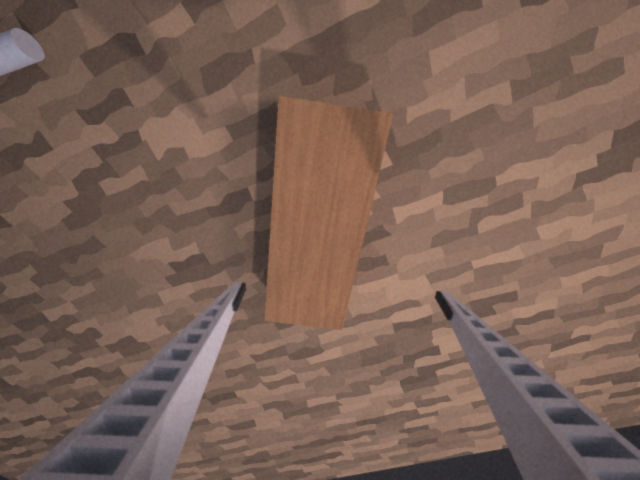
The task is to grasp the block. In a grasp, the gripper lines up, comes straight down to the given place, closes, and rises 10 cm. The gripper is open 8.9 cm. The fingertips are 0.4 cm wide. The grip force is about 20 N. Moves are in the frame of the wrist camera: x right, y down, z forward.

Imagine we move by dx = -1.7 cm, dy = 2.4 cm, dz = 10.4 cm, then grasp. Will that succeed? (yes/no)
yes
